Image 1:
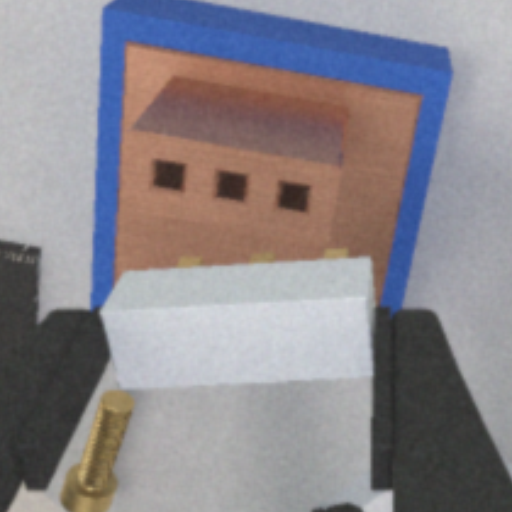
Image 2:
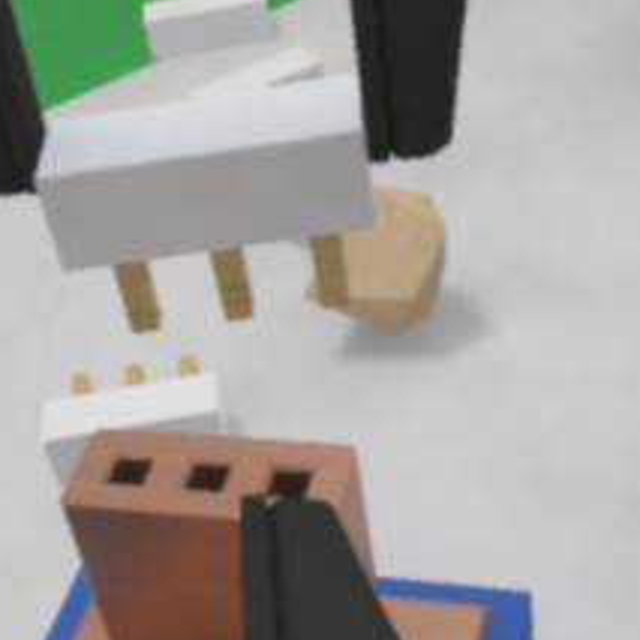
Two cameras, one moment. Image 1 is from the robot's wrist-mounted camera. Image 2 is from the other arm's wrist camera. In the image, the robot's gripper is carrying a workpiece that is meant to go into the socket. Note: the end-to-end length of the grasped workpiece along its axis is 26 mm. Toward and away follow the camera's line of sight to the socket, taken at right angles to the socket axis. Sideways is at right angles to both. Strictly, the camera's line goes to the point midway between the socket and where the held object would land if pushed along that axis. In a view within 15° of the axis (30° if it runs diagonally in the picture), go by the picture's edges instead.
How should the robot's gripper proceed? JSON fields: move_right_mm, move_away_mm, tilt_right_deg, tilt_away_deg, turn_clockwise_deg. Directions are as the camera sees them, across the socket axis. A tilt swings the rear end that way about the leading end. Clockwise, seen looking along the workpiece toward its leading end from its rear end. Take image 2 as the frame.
{"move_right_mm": -9.3, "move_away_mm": 4.1, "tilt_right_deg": 1, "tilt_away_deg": 0, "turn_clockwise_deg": 15}
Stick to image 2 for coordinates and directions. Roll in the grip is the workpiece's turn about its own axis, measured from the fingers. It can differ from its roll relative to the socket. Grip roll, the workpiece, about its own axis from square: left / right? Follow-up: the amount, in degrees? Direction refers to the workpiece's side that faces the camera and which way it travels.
4 deg right
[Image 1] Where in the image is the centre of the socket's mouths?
(230, 188)
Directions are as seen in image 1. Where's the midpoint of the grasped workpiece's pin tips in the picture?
(265, 262)
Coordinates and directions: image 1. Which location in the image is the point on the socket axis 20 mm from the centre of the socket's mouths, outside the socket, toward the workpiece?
(212, 231)
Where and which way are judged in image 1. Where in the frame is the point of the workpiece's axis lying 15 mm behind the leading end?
(251, 306)
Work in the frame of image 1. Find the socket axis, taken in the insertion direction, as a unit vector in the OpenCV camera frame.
[0.01, -0.47, 0.88]
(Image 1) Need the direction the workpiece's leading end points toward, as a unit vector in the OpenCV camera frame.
[0.02, -0.47, 0.88]
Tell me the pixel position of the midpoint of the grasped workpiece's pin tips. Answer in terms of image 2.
(240, 311)
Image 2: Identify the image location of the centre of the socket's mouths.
(206, 474)
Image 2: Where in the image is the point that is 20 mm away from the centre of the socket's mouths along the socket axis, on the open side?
(178, 364)
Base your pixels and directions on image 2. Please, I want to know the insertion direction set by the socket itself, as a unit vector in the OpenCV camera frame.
[0.19, 0.72, 0.66]
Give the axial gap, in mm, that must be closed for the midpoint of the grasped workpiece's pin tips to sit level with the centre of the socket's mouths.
28.9 mm
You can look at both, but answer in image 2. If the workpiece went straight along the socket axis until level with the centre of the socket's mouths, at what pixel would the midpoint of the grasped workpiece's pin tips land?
(275, 478)
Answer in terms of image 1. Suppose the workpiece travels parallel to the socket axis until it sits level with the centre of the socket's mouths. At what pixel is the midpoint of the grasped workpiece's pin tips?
(284, 195)
